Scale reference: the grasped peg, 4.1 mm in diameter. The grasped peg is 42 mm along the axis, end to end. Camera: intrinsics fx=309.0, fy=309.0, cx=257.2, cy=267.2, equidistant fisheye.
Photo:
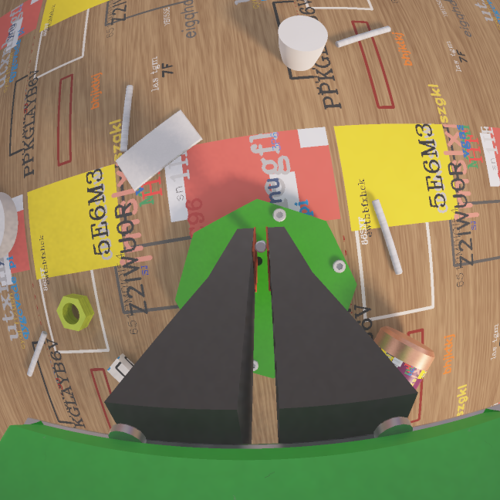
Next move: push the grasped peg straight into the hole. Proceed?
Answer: Not yet. Move the grasped peg 2.1 mm left and 7.8 mm down in the image. Then guide it straight in.
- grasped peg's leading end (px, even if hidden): (262, 244)
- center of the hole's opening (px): (257, 261)
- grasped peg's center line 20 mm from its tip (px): (261, 245)
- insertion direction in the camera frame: [0.03, -0.09, 1.00]

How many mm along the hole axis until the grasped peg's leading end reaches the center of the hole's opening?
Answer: Can't tell exactly when looking along the axis: roughly 0 to 14 mm. A side view would help.
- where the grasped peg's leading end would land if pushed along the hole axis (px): (262, 244)
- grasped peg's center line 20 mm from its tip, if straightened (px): (261, 245)
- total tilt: 0°
